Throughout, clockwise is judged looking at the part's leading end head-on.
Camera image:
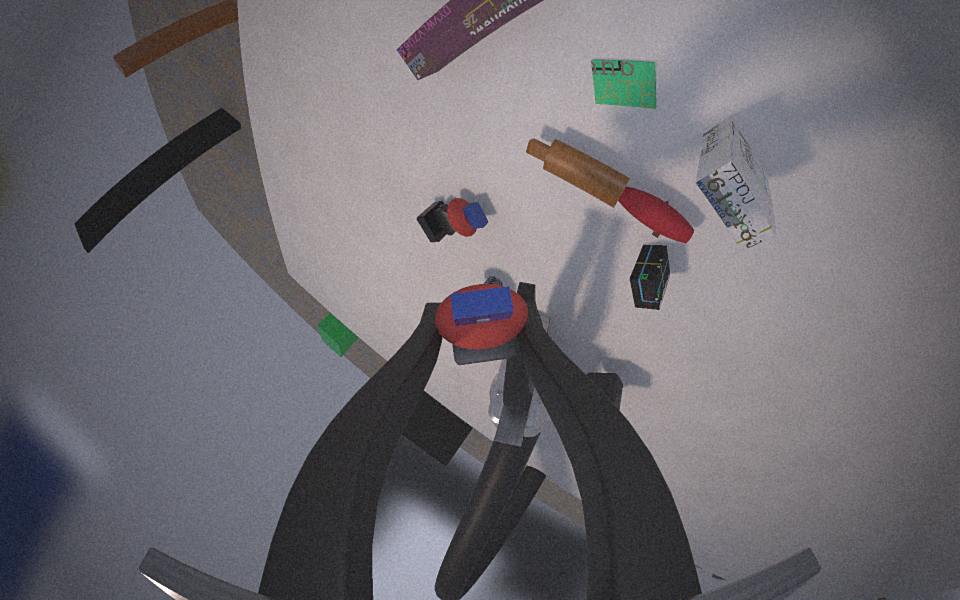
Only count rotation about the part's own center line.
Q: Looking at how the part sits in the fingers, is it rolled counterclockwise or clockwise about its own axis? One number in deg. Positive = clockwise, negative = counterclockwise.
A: 8

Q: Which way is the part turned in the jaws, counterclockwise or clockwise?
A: clockwise
